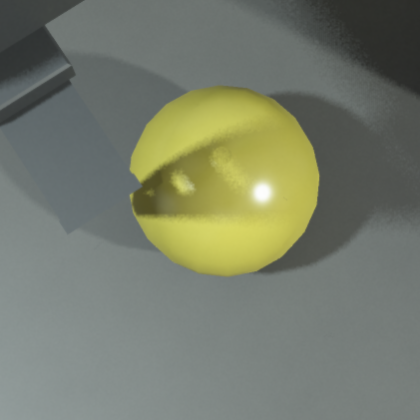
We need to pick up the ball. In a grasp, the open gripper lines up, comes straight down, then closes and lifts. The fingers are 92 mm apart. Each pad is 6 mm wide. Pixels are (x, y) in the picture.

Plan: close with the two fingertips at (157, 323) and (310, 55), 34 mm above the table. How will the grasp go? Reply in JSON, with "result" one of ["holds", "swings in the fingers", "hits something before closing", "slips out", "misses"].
{"result": "holds"}
